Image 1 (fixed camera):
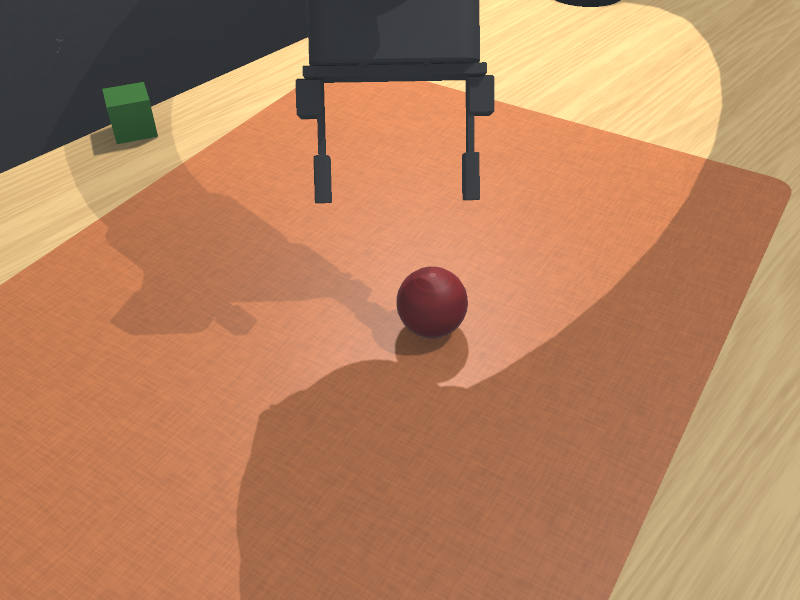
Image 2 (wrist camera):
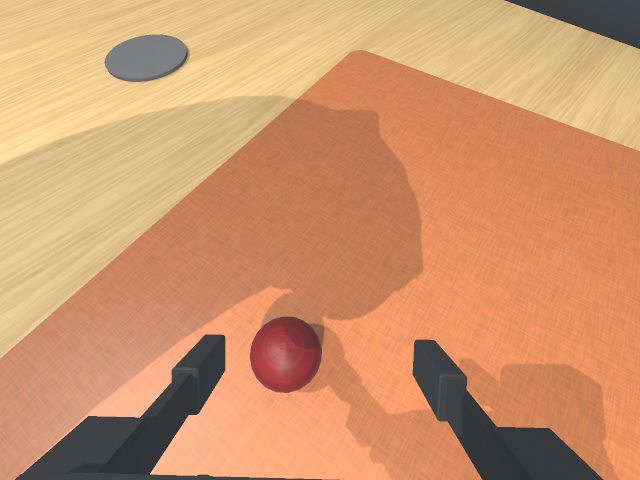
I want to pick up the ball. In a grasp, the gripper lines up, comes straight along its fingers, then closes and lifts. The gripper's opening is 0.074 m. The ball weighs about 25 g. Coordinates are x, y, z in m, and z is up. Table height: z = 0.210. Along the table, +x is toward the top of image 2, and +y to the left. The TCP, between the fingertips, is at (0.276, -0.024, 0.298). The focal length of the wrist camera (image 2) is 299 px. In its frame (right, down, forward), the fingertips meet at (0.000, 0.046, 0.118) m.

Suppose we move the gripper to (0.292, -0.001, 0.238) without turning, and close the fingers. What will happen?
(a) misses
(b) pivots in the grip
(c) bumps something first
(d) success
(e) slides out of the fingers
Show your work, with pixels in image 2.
Open fingertips: (217, 342) and (341, 345)
Their height above the table: 0.028 m
Way in: clear.
The fingers overlap it by 0.019 m from their tips.
Width at the pads: 0.042 m
Once gripped, the pads press on it about 10° from head-on.
Weight: about 25 g
Center of mass: (286, 353)
The pads can hold that.
Answer: d

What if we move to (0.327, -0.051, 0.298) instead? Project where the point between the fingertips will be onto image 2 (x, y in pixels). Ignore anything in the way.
(373, 242)

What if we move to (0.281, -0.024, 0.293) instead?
(319, 345)

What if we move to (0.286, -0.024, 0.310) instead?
(319, 323)

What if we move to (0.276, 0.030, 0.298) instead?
(181, 355)

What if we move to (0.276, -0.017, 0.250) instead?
(304, 369)

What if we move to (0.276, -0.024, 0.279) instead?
(319, 362)

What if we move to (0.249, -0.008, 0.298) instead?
(271, 437)
